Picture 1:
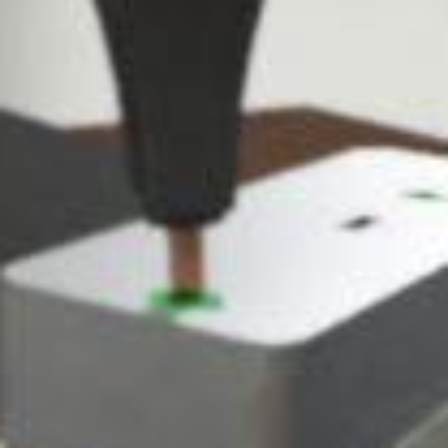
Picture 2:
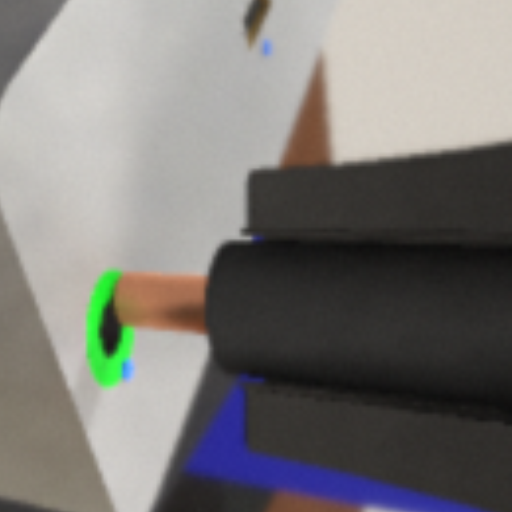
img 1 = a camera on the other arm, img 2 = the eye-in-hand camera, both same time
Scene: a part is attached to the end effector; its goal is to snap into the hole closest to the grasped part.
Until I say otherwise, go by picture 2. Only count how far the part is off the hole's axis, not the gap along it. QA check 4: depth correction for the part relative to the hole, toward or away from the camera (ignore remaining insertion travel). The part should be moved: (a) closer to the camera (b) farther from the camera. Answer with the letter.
a
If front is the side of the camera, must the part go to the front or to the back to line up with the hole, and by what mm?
To the front, 1 mm.
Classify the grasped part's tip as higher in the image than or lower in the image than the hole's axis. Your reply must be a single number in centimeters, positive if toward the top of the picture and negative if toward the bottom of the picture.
0.3
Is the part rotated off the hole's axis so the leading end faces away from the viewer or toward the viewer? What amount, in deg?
Away, 5 degrees
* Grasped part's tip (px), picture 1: [187, 290]
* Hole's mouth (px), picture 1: [184, 298]
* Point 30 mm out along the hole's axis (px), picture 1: [195, 98]
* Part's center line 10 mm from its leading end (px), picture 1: [184, 226]
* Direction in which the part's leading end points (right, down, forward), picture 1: [0.01, 0.97, 0.26]
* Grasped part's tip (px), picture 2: [120, 298]
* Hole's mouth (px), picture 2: [111, 328]
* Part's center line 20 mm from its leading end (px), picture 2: [339, 314]
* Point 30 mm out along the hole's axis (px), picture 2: [478, 371]
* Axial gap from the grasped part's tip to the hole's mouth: 0.0 cm
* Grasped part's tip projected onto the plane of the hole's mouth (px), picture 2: [117, 298]
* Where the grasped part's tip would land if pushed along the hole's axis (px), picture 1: [187, 292]
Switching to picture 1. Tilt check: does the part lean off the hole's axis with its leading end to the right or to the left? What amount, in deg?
Right, 5 degrees
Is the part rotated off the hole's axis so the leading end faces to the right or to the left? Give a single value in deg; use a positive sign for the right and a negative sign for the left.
5
